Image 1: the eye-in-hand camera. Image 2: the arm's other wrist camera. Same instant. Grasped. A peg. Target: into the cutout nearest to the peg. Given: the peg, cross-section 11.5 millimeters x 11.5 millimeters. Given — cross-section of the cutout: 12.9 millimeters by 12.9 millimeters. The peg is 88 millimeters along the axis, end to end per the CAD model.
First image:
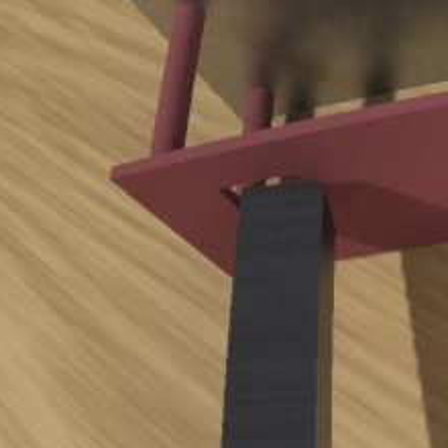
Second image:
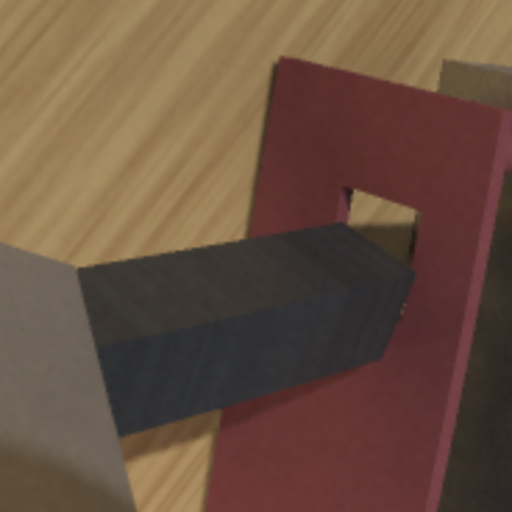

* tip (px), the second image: x=364, y=289
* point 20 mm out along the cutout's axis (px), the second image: x=239, y=257
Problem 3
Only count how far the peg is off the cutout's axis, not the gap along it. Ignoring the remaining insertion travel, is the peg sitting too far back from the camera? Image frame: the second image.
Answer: No.
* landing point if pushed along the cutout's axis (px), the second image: x=382, y=288
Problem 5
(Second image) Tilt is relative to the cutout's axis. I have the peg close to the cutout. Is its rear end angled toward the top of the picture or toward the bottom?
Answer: Bottom
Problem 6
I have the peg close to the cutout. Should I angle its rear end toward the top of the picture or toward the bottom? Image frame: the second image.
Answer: Top
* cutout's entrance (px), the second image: x=371, y=252
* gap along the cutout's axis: 2.9 mm
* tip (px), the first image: x=289, y=207
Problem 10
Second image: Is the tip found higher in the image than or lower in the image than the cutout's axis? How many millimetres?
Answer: 4.2 mm lower
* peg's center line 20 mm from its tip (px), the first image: x=282, y=330
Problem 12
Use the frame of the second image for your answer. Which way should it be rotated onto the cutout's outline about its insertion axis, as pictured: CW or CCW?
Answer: CCW
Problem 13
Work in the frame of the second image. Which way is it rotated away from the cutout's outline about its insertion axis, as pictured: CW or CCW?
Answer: CW
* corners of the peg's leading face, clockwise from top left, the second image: x=344, y=221, x=419, y=272, x=384, y=358, x=312, y=306
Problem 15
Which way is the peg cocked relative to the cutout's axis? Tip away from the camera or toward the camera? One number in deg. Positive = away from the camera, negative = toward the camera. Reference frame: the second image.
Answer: 5.3
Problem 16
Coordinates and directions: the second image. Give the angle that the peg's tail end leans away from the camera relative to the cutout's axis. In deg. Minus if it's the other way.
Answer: -5.3
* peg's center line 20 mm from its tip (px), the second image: x=243, y=318
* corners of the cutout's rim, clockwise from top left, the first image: x=217, y=189, x=297, y=173, x=335, y=214, x=259, y=228
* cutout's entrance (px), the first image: x=277, y=202
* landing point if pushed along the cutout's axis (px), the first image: x=291, y=189
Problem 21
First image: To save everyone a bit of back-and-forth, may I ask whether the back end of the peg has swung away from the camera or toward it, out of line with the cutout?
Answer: Toward
